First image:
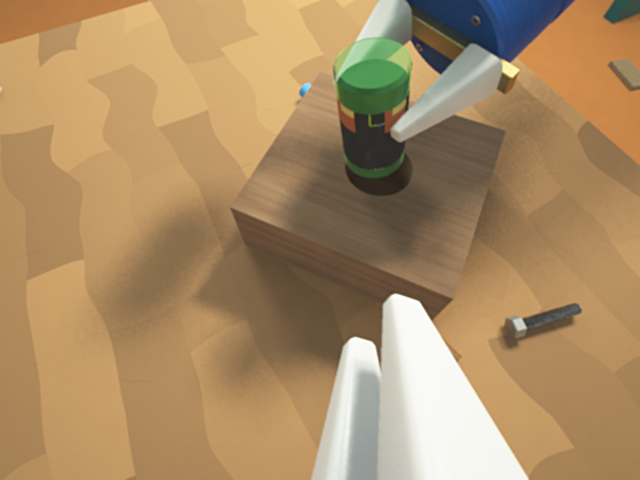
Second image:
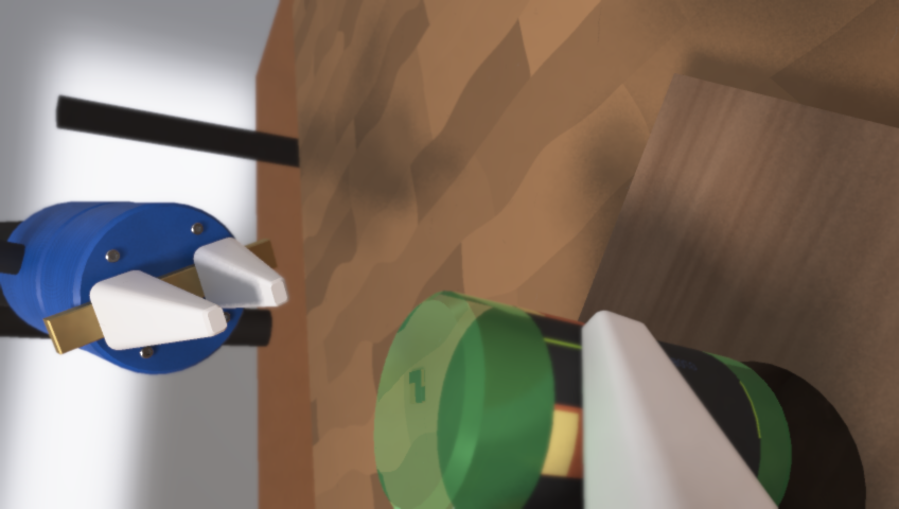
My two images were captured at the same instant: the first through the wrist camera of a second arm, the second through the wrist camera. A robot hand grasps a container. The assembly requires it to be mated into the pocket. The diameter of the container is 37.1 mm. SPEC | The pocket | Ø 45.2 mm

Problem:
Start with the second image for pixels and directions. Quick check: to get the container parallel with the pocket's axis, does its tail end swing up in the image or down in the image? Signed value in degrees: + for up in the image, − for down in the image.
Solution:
-8.4
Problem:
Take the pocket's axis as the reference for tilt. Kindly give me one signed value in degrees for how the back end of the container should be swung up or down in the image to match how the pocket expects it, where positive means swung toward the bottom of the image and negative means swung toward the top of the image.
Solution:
+8.4°
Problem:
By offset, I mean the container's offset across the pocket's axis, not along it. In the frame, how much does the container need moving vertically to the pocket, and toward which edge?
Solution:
4.9 mm, toward the bottom edge
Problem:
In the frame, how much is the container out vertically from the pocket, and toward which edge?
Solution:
4.9 mm, toward the top edge
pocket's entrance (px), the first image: (378, 167)
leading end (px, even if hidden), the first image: (374, 155)
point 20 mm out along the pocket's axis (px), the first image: (383, 147)
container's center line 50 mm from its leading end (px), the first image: (372, 95)
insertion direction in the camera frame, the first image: [0.00, 0.45, 0.89]
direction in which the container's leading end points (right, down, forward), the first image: [0.14, 0.41, 0.90]
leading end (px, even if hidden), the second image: (714, 444)
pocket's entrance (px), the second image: (756, 465)
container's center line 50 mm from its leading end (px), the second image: (518, 415)
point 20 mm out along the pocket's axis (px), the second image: (693, 471)
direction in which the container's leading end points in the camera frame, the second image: [0.87, 0.23, 0.42]
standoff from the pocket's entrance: 13.4 mm
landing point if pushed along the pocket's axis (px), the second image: (755, 441)
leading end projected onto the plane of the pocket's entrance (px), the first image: (371, 168)
